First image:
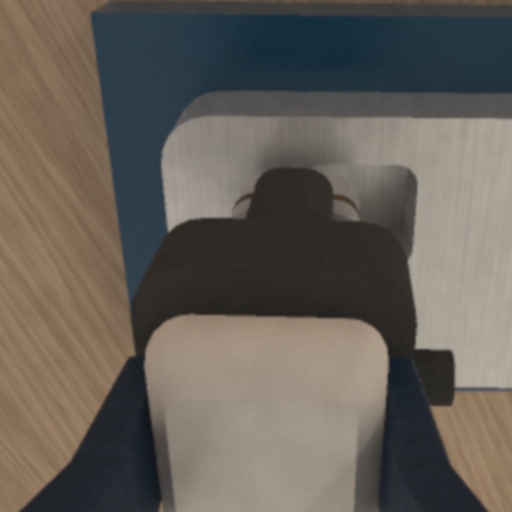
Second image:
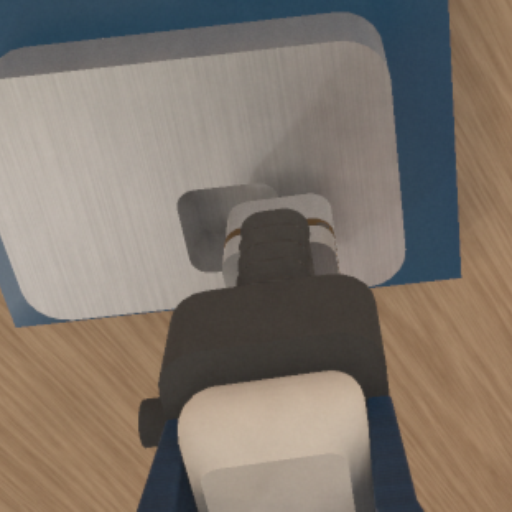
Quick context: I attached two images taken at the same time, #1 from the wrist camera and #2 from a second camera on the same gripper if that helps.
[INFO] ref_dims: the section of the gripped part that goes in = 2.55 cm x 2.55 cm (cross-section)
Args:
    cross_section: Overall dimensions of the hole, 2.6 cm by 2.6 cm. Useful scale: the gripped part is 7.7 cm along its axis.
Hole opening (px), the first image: (358, 218)
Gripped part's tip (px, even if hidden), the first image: (299, 226)
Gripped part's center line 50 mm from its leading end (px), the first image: (281, 360)
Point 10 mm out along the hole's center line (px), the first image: (361, 237)
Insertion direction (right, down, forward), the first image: [0.00, -0.47, 0.88]
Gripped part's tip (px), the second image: (284, 238)
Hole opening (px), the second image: (233, 229)
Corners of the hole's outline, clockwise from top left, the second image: (172, 192), (275, 180), (290, 264), (193, 274)
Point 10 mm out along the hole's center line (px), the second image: (229, 252)
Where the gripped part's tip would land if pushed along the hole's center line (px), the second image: (285, 224)
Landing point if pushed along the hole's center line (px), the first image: (300, 215)
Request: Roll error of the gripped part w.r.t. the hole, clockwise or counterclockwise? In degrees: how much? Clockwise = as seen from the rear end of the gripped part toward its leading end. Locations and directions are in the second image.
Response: 0°
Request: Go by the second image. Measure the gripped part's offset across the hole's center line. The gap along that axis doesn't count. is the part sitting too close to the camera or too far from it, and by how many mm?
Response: too close to the camera, 2.8 mm
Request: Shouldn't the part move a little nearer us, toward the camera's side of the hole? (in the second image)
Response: No
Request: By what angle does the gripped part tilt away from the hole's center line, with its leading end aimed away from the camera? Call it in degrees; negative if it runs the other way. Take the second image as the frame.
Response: 0
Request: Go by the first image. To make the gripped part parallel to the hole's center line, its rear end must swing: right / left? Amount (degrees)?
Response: Right, 2°
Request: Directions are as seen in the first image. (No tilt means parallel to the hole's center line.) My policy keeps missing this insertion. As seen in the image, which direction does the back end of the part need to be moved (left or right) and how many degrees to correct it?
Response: Right, 2 degrees
